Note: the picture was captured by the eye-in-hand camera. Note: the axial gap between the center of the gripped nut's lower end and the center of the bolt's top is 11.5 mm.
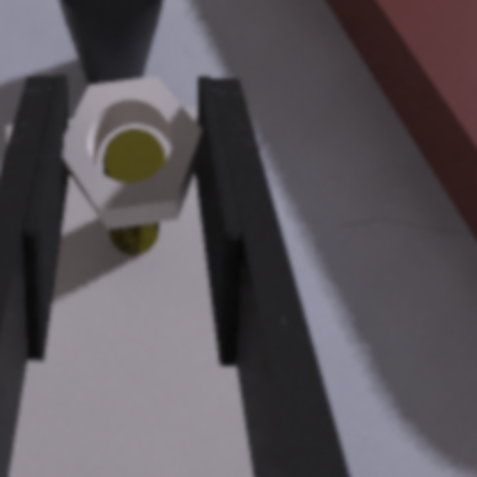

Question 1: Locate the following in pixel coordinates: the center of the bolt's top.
(134,158)
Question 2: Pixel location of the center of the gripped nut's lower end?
(135,162)
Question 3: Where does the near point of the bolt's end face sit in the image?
(134,191)
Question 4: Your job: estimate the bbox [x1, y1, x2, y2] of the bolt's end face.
[103, 127, 166, 191]
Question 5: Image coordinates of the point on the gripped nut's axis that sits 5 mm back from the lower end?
(132,149)
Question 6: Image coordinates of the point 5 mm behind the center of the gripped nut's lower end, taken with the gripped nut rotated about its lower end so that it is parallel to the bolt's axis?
(135,149)
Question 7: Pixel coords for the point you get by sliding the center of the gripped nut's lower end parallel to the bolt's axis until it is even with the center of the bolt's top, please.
(134,189)
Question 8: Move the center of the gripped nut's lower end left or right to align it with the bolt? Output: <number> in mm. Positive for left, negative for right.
0.1
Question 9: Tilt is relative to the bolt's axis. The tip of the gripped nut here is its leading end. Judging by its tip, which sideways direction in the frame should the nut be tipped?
Left
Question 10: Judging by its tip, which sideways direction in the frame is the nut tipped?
Right
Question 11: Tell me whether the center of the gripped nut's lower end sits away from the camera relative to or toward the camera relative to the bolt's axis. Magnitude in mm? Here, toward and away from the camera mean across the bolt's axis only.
4.4 mm toward
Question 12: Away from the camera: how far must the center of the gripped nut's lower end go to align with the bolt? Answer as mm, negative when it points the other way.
4.4
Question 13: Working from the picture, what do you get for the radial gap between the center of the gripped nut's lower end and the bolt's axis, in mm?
4.4
